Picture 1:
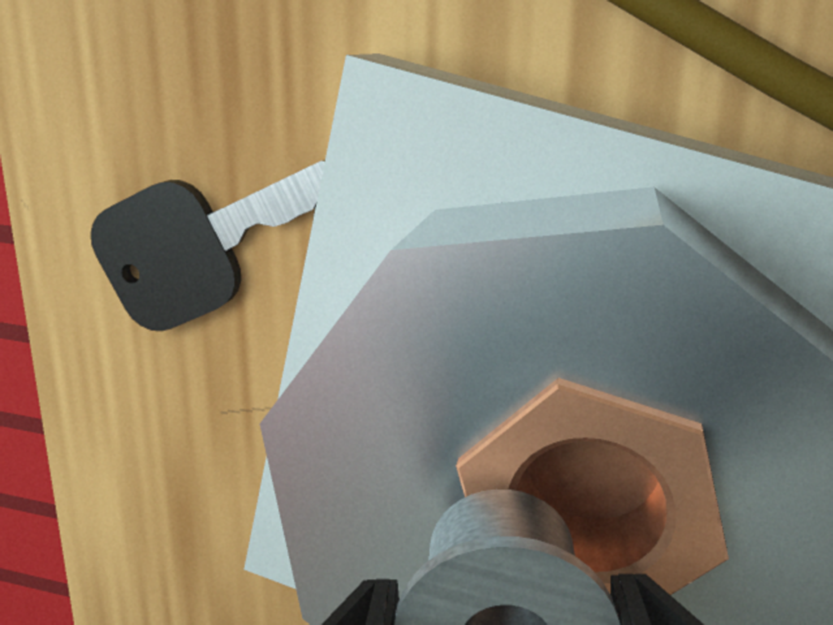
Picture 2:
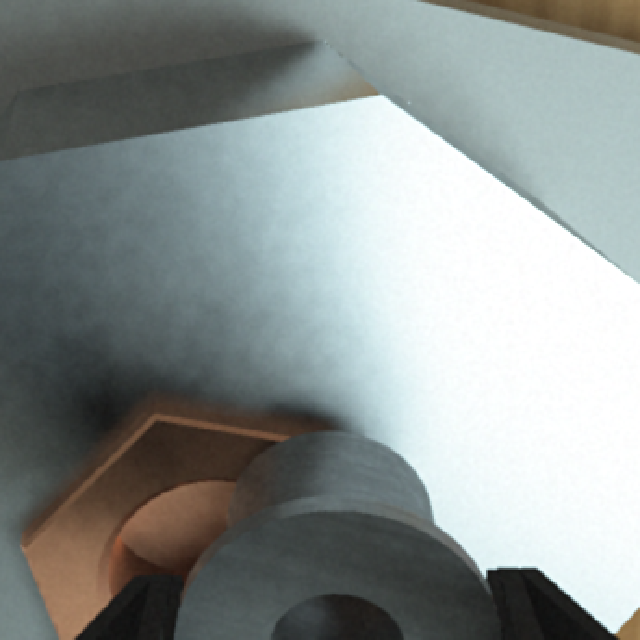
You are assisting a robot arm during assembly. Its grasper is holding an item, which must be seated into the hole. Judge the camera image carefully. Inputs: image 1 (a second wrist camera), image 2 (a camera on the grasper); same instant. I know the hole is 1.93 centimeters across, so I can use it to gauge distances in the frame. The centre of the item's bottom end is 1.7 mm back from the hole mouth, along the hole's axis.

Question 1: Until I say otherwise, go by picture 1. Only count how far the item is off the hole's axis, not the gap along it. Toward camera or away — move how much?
7.3 mm toward the camera.
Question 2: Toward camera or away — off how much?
7.3 mm away from the camera.
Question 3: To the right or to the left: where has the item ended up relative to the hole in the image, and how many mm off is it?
To the left, 10.3 mm
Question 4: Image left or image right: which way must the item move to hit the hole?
Image right
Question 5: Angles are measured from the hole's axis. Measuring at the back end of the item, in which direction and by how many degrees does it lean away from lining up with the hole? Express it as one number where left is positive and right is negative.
-10°
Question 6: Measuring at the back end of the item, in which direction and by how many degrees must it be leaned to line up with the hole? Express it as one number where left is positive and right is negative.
+10°
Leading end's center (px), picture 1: [501, 551]
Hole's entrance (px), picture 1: [589, 512]
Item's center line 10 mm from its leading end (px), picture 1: [503, 601]
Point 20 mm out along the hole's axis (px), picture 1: [582, 615]
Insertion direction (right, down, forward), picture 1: [0.23, -0.31, 0.92]
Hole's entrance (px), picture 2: [210, 576]
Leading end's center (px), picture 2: [329, 521]
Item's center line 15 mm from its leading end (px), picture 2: [335, 631]
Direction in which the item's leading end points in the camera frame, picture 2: [0.07, -0.31, 0.95]
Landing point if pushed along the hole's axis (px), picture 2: [326, 510]
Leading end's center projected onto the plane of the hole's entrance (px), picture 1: [502, 544]
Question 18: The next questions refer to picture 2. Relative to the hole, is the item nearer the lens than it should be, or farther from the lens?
Nearer
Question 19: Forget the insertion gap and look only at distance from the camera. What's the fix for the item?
Move it away from the camera.
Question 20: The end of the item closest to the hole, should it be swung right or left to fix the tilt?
It should be swung left.
